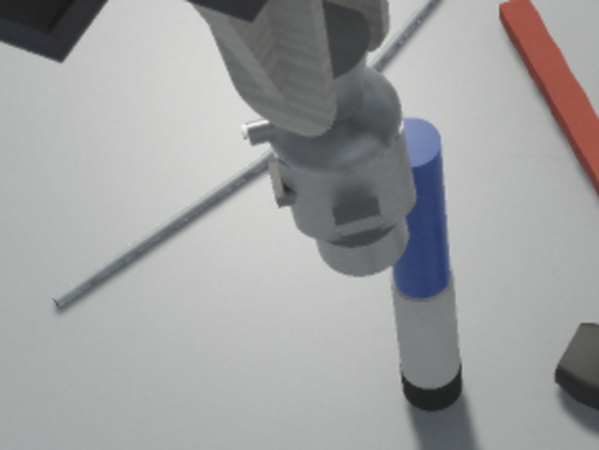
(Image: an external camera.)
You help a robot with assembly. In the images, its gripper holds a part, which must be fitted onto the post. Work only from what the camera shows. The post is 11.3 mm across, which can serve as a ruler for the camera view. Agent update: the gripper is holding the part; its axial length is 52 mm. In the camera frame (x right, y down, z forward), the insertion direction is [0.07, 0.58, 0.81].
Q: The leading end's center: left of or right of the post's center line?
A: left
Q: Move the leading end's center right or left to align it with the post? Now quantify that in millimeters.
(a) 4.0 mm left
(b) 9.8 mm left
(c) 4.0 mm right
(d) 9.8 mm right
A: d
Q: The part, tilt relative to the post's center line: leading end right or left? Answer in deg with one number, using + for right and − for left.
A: 3.3
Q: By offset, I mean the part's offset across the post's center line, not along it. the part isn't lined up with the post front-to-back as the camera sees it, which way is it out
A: forward, toward the camera
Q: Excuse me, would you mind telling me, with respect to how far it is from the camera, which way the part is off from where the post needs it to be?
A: Too near the camera
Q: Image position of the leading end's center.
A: [362, 238]
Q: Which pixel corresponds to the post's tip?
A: [409, 142]
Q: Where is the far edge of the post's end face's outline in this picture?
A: [406, 117]
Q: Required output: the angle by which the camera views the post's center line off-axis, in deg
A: 38.6 degrees
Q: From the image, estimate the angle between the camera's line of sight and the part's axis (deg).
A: 34.3 degrees
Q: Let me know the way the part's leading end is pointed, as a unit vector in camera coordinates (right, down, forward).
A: [0.12, 0.55, 0.82]
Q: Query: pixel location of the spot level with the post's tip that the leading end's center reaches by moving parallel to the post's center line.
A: [364, 249]
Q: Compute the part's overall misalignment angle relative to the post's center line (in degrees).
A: 3.7 degrees
